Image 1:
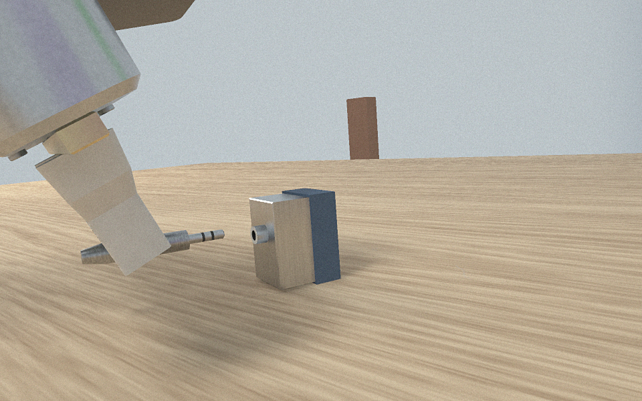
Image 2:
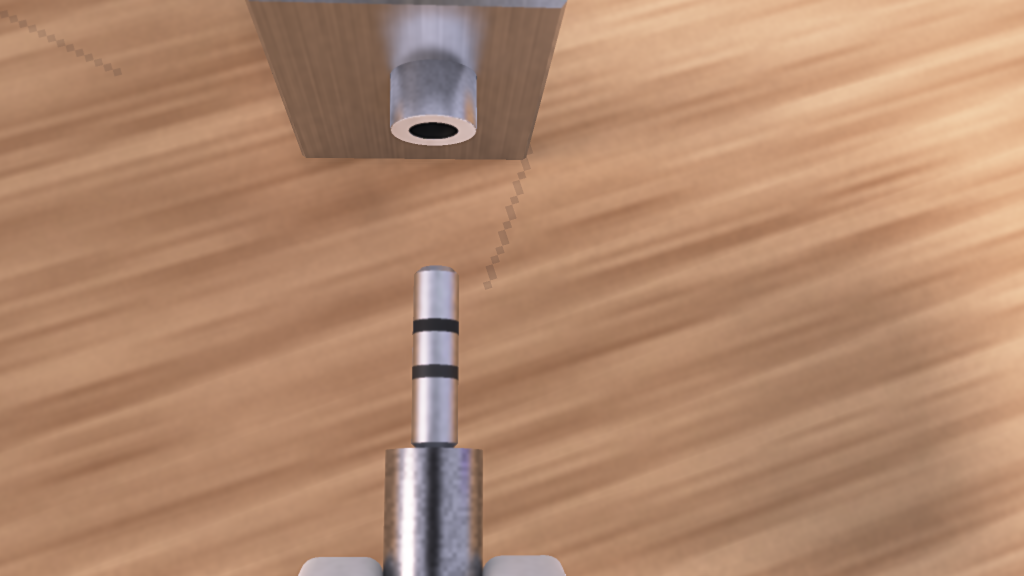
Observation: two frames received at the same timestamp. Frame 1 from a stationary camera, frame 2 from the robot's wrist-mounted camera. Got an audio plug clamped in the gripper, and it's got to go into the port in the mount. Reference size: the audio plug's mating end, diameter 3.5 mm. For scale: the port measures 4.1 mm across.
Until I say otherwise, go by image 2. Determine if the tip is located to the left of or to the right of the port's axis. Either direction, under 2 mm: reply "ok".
ok
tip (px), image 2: (436, 269)
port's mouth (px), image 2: (433, 130)
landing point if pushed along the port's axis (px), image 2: (436, 118)
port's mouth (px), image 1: (253, 235)
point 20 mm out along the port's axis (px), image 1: (204, 244)
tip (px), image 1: (223, 233)
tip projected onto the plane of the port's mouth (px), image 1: (253, 228)
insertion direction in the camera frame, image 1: [0.86, -0.13, 0.50]
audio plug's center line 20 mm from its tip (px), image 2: (433, 532)

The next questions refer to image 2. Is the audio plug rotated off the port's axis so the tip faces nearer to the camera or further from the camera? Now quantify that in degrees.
0°
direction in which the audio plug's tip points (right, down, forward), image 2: [0.00, -0.98, 0.19]

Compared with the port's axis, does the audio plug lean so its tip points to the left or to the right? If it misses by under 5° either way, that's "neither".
neither

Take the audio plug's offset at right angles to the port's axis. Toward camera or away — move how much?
2.7 mm away from the camera.

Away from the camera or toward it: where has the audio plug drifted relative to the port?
Toward it
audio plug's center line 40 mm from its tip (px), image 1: (111, 252)

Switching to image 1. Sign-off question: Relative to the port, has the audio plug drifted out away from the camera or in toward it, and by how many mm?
In toward the camera, 0.7 mm

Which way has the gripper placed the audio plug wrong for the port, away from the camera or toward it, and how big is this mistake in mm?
Toward the camera, 0.7 mm.
